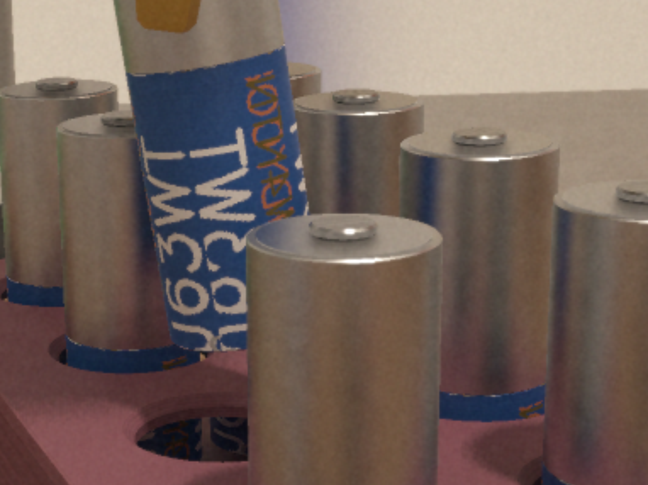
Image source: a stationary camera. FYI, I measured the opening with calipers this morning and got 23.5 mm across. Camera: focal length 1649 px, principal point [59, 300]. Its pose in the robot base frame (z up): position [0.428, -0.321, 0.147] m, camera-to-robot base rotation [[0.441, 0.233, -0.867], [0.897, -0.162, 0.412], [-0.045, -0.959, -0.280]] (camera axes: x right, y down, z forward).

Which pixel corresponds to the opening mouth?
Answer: [221, 425]
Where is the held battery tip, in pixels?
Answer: [247, 328]
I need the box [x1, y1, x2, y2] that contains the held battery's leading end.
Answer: [171, 304, 324, 353]
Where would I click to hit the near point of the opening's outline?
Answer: [220, 457]
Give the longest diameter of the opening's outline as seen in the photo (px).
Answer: 174 px
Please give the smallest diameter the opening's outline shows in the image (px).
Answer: 62 px
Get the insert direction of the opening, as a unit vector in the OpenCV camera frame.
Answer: [0.04, 0.96, 0.28]
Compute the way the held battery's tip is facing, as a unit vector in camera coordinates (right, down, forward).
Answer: [0.18, 0.95, 0.25]
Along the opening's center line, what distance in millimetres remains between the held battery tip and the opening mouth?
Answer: 12 mm
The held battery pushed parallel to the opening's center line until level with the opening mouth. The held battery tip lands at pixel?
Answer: [248, 411]
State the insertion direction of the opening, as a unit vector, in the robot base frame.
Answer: [0.00, 0.00, -1.00]
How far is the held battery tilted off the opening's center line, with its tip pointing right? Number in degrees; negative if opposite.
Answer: 8
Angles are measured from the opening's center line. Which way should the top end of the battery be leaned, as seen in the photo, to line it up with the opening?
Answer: Right
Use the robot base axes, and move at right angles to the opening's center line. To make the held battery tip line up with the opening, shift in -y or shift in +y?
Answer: -y
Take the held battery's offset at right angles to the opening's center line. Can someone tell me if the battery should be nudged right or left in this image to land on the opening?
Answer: It should be nudged left.
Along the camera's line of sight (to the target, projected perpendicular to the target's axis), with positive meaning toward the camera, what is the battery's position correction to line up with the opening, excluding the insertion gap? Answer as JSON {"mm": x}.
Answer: {"mm": 5}
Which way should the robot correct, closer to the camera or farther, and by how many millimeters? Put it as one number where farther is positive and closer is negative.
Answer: -5 mm
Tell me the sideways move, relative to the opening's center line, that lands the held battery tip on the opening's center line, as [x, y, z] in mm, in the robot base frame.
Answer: [2.5, -5.9, 0.0]
